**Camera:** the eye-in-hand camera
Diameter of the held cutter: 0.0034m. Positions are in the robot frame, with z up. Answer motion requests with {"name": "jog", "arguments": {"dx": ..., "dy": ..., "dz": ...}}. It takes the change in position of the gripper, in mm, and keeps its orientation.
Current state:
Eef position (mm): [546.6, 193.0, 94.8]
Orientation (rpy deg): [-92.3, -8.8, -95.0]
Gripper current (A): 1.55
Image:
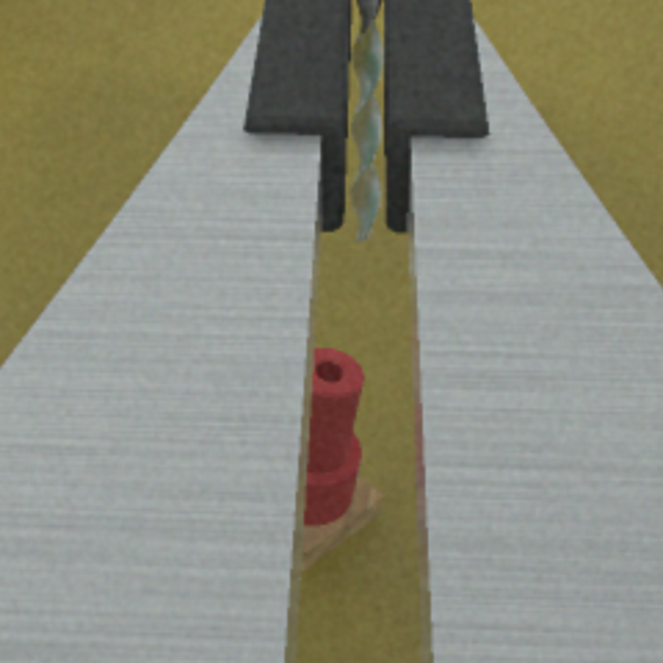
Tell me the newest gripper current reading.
1.55 A

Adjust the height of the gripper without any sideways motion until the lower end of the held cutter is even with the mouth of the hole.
{"name": "jog", "arguments": {"dx": 0.0, "dy": 0.0, "dz": -38.3}}
